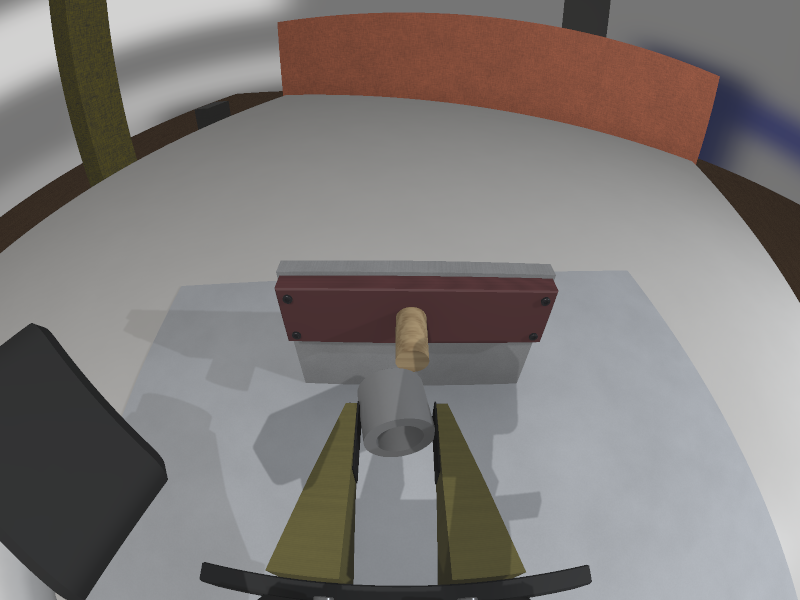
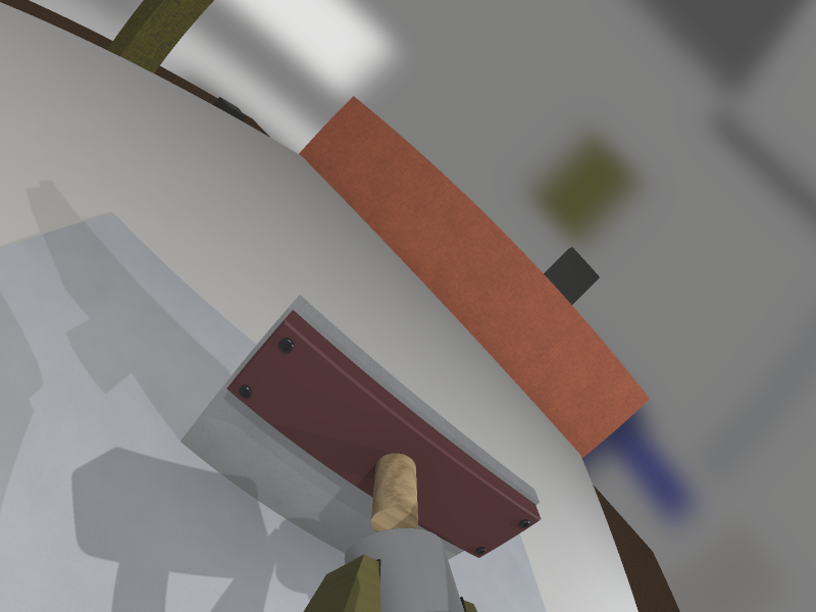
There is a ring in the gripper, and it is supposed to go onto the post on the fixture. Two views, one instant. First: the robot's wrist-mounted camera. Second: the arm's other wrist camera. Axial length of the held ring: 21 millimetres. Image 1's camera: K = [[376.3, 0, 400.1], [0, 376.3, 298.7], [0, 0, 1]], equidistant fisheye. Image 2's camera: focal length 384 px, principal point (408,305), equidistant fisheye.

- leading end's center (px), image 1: (390,389)
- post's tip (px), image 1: (412,361)
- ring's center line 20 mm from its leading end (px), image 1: (399,436)
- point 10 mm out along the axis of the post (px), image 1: (412,381)
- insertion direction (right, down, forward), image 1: [0.00, -0.66, 0.75]
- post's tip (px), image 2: (394,523)
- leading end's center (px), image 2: (394,554)
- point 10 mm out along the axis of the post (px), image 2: (394,549)
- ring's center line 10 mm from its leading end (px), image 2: (401,590)
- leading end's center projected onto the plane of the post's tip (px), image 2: (395,494)
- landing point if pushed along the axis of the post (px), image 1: (391,346)

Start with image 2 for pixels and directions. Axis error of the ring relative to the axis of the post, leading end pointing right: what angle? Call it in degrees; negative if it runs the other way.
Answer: -10

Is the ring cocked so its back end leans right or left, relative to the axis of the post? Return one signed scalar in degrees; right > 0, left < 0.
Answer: 10

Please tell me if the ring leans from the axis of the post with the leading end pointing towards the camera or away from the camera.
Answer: towards

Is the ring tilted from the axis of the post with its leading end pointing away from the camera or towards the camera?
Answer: towards

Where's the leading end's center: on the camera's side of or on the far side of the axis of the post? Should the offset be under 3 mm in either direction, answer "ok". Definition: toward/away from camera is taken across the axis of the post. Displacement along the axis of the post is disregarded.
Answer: camera's side

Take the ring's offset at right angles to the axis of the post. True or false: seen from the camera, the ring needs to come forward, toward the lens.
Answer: False

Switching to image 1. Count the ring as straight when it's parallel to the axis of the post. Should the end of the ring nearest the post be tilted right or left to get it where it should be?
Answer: right

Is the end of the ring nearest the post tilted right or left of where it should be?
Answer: left
